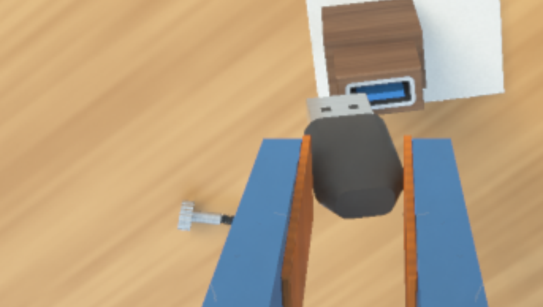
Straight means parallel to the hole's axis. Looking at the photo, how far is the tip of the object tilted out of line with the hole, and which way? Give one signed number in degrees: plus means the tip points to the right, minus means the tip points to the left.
-6°
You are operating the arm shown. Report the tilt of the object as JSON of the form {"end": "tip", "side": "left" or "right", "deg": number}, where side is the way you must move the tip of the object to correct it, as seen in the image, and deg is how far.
{"end": "tip", "side": "right", "deg": 6}
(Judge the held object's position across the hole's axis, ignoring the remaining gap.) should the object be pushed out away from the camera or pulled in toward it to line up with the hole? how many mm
pushed out away from the camera, 1.5 mm
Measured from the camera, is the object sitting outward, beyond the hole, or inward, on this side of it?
Inward
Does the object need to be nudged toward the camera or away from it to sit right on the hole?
Away from it
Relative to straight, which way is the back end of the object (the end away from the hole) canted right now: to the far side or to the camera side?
Camera side
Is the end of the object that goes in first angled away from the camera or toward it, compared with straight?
away
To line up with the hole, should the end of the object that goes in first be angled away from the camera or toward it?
toward
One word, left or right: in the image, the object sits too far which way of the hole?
left
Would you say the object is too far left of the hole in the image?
Yes
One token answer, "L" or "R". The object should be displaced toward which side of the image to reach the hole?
R
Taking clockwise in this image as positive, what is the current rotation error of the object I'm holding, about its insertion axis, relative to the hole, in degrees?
+5°
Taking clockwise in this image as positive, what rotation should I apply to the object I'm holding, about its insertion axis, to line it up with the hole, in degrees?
-5°
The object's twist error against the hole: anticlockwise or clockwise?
The twist error is clockwise.
